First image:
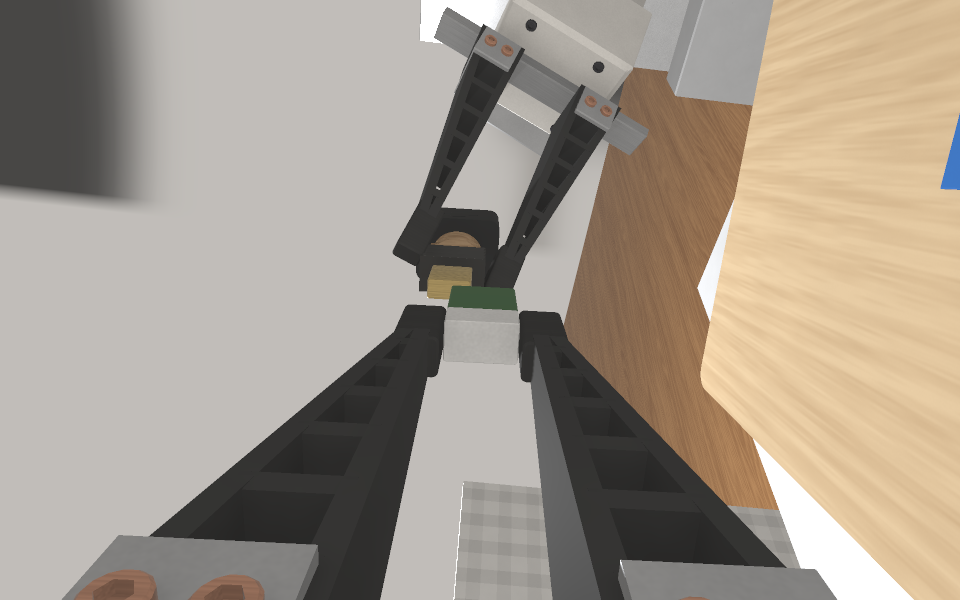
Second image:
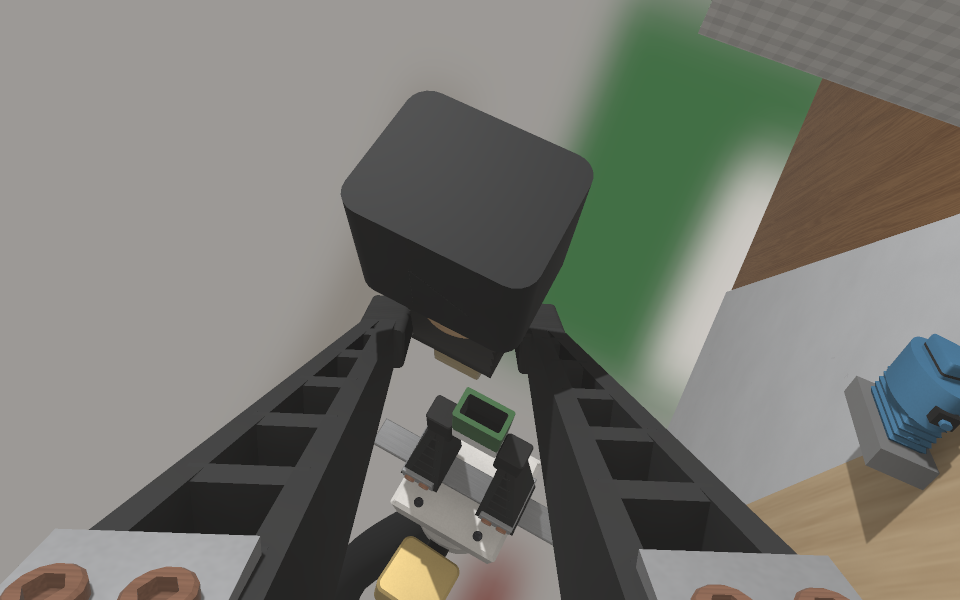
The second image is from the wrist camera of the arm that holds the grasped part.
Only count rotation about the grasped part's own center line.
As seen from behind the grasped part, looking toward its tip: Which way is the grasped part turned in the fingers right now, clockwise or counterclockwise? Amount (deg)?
Clockwise, 26°
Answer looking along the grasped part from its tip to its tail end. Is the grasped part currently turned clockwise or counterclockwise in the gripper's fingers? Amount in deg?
Counterclockwise, 26°
